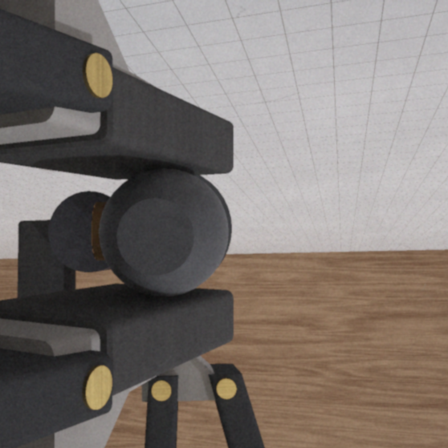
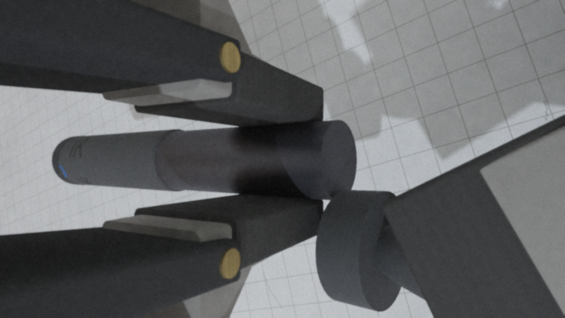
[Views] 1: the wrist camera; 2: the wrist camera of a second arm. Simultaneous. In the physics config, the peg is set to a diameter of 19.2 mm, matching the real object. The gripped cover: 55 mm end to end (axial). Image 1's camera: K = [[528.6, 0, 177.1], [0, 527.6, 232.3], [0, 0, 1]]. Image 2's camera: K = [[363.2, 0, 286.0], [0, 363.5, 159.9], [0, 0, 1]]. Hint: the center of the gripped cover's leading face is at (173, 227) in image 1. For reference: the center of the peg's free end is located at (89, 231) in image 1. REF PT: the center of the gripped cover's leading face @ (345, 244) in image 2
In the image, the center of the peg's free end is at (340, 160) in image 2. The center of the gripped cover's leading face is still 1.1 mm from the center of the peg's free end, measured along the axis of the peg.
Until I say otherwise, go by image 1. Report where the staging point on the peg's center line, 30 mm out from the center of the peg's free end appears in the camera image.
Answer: (58, 222)
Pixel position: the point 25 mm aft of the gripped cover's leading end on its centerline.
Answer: (167, 230)
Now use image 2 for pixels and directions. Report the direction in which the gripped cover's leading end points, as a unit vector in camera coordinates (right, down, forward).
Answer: [-0.78, 0.03, 0.63]
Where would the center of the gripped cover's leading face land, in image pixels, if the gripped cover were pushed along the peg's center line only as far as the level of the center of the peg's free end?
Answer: (340, 243)
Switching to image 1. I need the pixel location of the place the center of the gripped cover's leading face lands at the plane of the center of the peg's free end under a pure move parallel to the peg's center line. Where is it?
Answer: (173, 227)
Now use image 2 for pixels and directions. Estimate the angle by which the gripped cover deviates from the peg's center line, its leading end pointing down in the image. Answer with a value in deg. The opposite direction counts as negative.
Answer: 1
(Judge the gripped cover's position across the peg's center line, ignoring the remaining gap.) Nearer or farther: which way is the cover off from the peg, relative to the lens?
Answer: Farther
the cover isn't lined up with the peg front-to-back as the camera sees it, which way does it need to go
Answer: forward, toward the camera
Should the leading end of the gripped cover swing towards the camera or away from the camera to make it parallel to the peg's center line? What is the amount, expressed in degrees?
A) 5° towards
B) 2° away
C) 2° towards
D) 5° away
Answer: A
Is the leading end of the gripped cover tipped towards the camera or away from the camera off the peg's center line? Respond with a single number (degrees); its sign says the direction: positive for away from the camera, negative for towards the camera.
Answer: 5
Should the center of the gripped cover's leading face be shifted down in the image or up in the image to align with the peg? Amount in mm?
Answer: 19.6 mm up
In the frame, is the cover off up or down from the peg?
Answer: down
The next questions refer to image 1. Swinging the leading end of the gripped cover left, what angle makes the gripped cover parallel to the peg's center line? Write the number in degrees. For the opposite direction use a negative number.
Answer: 1
